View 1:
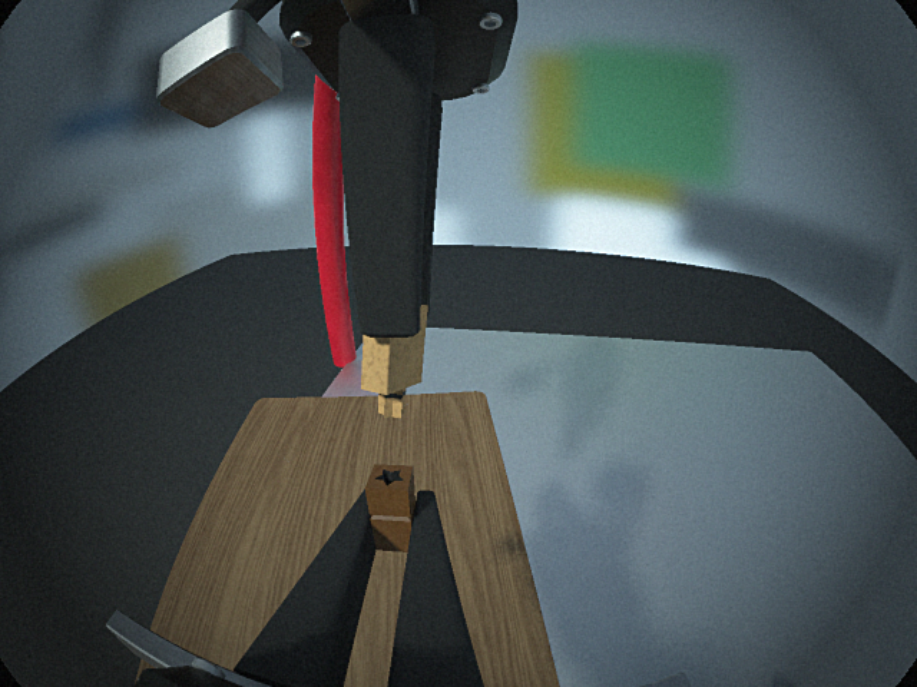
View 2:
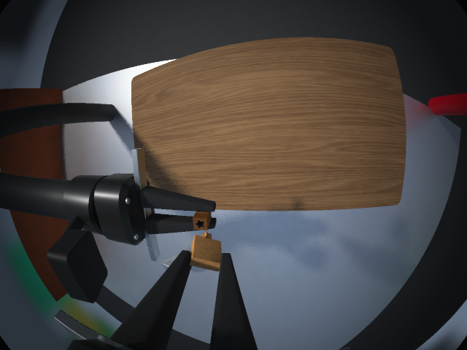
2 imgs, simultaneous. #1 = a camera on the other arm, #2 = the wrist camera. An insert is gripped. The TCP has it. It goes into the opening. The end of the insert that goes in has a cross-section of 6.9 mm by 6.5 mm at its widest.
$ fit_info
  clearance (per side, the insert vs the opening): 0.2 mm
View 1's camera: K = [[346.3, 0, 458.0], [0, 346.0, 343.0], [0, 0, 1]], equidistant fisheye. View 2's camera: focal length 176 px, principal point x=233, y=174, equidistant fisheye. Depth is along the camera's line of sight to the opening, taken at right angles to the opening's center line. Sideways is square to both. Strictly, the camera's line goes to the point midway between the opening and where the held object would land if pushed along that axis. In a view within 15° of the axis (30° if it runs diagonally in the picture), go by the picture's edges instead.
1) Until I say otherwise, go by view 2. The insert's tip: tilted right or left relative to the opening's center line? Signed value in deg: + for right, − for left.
-9

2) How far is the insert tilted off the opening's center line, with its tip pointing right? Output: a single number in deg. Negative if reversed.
-9

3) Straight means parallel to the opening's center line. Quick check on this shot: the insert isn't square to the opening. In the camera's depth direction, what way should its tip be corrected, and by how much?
Away from the camera, 3°

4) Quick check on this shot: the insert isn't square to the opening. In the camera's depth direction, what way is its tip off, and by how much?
Toward the camera, 3°

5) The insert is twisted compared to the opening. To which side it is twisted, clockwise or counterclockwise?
Clockwise

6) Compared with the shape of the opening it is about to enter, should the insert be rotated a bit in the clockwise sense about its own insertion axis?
No
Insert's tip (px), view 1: x=391, y=414
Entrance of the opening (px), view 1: x=389, y=476
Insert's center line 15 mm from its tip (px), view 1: x=394, y=356
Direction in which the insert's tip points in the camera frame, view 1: [-0.09, 0.99, 0.11]
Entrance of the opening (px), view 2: x=200, y=224
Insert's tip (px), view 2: x=206, y=234
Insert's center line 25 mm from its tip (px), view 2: x=205, y=261
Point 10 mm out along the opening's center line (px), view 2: x=197, y=230
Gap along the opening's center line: 14.1 mm
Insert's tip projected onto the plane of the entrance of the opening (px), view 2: x=209, y=224
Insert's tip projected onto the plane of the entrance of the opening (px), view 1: x=395, y=461
